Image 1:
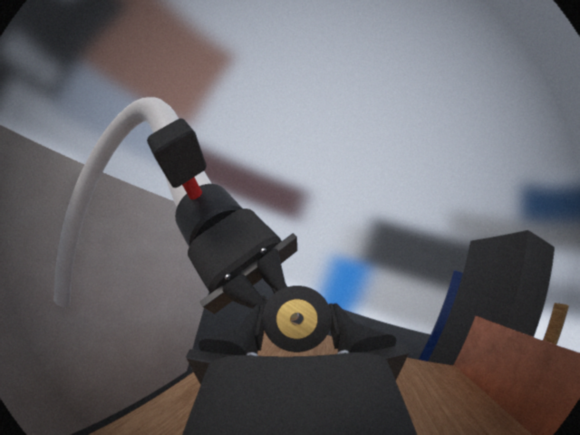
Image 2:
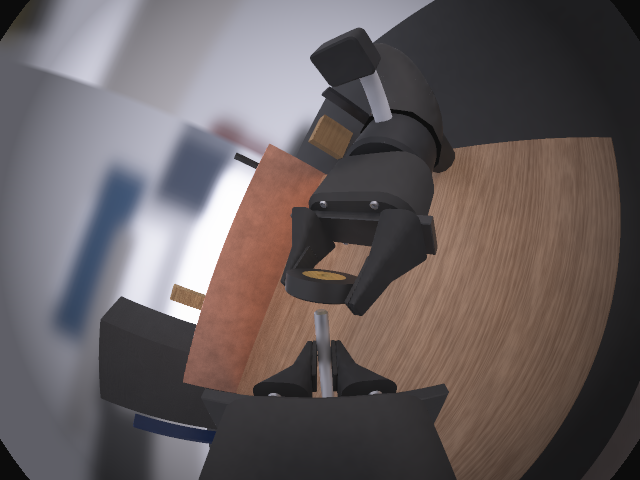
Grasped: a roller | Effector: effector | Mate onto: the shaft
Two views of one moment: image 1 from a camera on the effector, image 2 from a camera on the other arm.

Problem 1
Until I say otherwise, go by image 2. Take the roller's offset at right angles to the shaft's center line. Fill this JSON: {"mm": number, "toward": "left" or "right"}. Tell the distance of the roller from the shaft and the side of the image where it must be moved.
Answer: {"mm": 1, "toward": "left"}
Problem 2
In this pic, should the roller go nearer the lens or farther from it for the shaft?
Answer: Nearer
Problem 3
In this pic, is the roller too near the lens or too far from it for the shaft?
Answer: Too far
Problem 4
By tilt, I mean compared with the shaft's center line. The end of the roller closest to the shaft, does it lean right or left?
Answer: It leans left.
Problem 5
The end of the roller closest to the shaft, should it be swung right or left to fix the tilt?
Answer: It should be swung right.
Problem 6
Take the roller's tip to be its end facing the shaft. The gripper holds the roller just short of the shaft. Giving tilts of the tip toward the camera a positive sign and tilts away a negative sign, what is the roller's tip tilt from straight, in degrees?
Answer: -2°
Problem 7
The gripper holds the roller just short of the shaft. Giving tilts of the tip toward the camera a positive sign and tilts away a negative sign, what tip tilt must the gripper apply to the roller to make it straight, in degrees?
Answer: +2°
